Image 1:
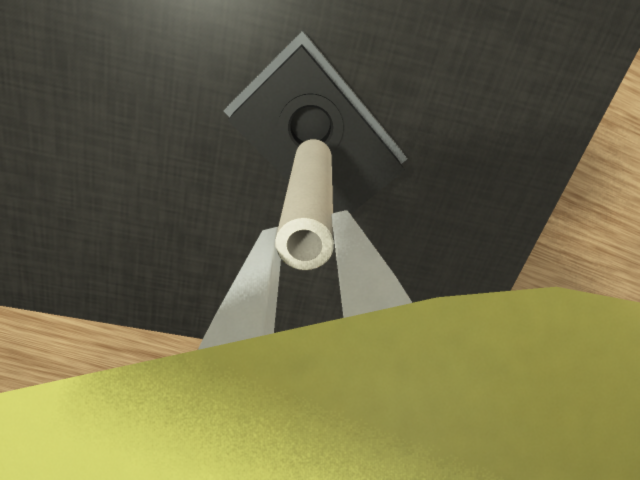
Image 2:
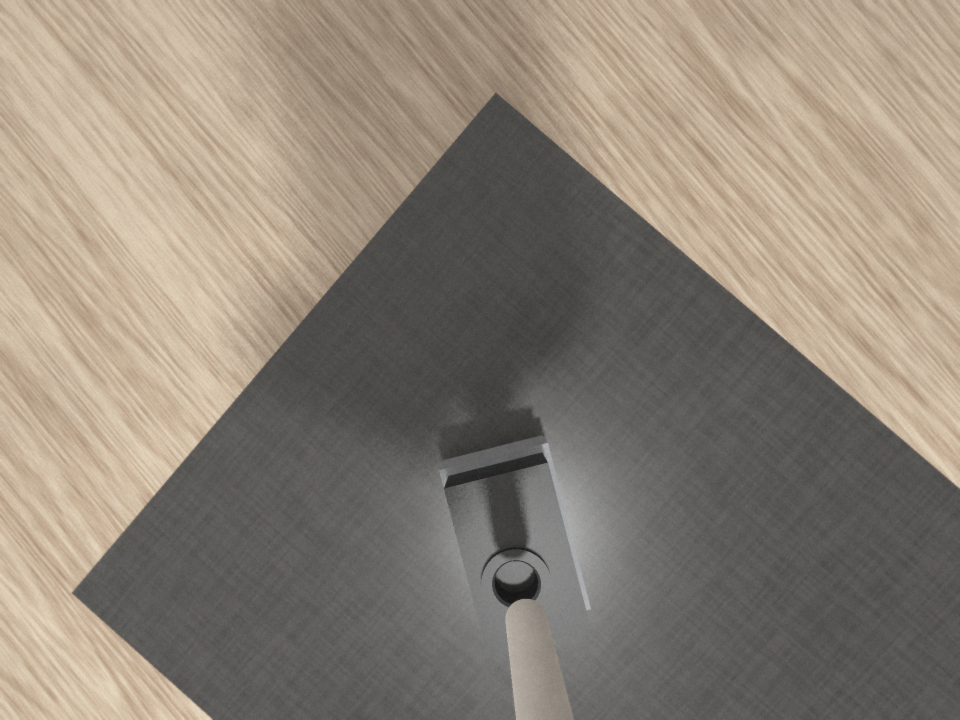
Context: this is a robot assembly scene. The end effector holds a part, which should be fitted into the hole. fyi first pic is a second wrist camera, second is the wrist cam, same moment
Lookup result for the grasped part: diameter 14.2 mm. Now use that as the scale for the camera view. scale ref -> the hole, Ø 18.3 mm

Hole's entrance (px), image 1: (310, 128)
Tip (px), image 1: (313, 157)
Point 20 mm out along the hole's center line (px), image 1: (311, 139)
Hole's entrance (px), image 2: (516, 584)
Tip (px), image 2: (526, 618)
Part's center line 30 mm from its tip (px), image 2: (539, 692)
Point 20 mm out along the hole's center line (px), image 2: (520, 614)
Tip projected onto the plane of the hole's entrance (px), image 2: (519, 573)
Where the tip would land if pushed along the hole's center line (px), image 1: (312, 138)
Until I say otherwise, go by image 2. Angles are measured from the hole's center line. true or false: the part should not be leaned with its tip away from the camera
false
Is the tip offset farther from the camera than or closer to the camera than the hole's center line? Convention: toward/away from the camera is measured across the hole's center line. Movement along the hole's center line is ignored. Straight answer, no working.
Closer
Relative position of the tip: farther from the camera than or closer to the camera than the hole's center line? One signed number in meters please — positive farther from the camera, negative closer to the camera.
-0.0042
